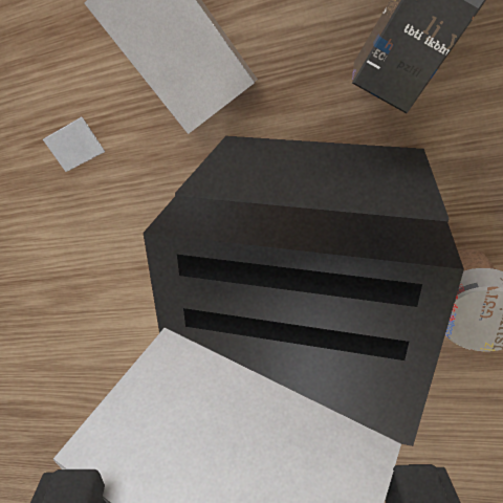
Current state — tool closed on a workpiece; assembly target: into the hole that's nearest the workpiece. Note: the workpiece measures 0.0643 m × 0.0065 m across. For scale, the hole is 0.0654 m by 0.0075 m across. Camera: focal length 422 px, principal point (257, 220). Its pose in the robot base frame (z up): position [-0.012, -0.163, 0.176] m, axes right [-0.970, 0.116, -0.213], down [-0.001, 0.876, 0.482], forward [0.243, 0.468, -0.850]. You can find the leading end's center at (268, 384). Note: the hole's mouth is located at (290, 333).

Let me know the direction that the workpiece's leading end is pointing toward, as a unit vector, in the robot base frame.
[-0.32, -0.15, -0.94]
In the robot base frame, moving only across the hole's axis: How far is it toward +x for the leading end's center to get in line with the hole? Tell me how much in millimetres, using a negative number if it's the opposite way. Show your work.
Move to the right ≈ 2.7 mm, along [-0.97, 0.24, 0.00]
Move away from the viewer ≈ 2.2 mm, along [0.24, 0.97, 0.00]
x: 2.7 × -0.97 + 2.2 × 0.24 = -2.1 mm
Answer: -2.1
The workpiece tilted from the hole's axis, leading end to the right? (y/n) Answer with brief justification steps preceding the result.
Leading end at (268, 384)
20 mm back along its center line: (224, 461)
If it were straight, that would be at (250, 462)
The difference has a component of 25.8 px to the left
At about 4.73 px/mm, that's 25.8 / 4.73 = 5.5 mm
Its tail end leans asin(5.5 / 20) = 16° that way, so its leading end points to the right
Answer: yes
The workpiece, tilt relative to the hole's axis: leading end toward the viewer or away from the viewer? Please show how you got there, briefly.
If it were straight, the workpiece would be seen about 52° from end-on
It's seen about 66° from end-on
Its tail end leans 66 - 52 = 14° away from the viewer, so its leading end points toward the viewer
Answer: toward
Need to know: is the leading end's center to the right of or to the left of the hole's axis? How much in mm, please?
left, 2.7 mm
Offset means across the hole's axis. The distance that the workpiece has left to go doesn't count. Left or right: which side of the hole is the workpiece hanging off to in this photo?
left
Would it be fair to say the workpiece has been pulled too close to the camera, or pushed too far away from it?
pulled
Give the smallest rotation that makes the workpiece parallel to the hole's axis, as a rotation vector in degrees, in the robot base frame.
[9, -19, 0]
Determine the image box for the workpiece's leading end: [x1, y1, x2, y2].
[164, 327, 401, 455]
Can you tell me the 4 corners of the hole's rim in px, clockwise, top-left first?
(183, 308), (409, 341), (404, 360), (185, 326)
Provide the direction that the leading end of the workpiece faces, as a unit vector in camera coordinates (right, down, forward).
[0.49, -0.58, 0.65]
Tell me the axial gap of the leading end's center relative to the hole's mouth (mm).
20.9 mm
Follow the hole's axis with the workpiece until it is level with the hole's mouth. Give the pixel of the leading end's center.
(282, 325)
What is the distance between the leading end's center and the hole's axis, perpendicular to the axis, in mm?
3.5 mm
